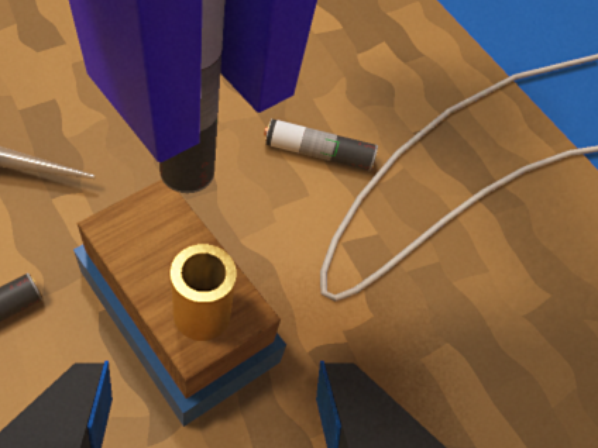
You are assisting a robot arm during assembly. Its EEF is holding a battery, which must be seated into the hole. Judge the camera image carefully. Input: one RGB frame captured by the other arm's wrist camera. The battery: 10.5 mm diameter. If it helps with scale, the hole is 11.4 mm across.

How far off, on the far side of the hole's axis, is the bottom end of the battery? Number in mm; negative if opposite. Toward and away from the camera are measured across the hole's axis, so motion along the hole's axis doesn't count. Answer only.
-0.3
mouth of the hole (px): (203, 272)
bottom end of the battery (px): (187, 172)
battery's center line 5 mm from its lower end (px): (187, 155)
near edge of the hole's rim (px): (203, 292)
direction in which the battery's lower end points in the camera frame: [-0.04, 0.48, 0.88]
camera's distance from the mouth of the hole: 15.0 cm
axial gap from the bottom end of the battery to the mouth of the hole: 40.3 mm
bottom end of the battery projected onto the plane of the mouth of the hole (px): (187, 273)
